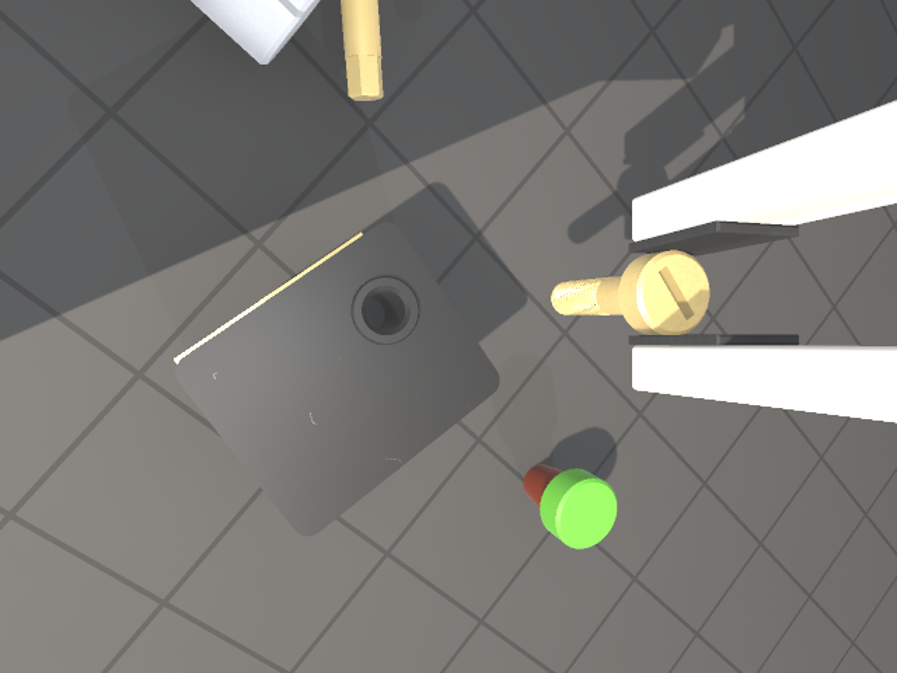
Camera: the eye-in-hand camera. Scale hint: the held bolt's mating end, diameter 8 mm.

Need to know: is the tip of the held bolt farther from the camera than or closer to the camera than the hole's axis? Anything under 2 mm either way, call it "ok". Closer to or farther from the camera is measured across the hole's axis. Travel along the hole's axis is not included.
farther
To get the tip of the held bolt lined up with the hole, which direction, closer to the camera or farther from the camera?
closer
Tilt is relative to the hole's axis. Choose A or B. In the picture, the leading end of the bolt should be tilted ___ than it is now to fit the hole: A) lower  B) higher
A
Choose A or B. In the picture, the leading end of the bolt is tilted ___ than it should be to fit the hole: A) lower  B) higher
B
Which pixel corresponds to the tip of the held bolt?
[565, 298]
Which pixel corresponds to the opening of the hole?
[386, 310]
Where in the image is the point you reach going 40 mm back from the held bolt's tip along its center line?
[670, 293]
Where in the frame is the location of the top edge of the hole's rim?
[383, 290]
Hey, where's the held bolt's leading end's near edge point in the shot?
[551, 300]
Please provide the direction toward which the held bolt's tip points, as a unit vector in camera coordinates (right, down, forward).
[-0.28, -0.05, 0.96]
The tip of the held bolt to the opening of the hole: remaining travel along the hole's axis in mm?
Hard to tell when looking along the axis: probably 0 to 7 mm. A side view would help.
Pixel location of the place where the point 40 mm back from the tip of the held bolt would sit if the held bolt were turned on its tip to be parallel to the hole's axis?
[670, 283]
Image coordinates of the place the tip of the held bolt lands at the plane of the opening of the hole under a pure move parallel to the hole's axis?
[558, 299]
